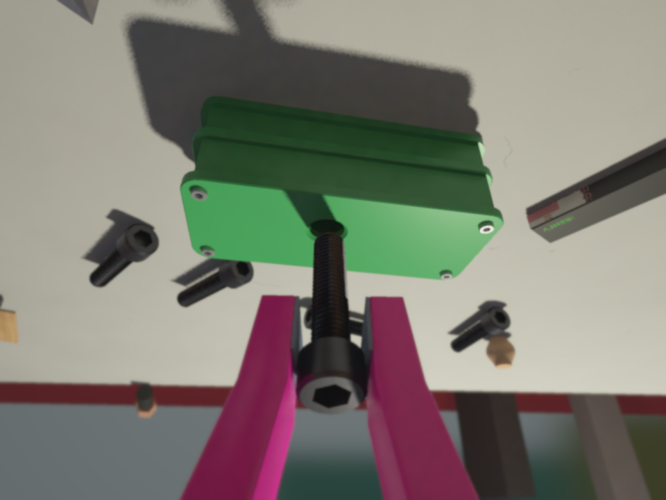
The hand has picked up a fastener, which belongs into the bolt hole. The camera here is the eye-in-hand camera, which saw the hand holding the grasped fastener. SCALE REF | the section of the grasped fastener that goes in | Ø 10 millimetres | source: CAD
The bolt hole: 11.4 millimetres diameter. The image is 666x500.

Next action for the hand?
Swing the fastener's tail end 21 degrees away from the camera, pivoting on its leading end. Move the fastener 0.9 mm left and 1.6 mm towards the camera. Then push it straight in.
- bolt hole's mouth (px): (326, 231)
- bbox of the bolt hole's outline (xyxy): [309, 221, 344, 241]
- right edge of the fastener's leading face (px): (344, 244)
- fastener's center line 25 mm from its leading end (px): (330, 298)
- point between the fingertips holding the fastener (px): (332, 324)
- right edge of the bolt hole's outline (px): (344, 232)
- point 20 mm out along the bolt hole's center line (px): (325, 288)
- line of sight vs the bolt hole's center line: 55 degrees
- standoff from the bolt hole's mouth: 3.6 mm
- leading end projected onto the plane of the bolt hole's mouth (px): (329, 234)
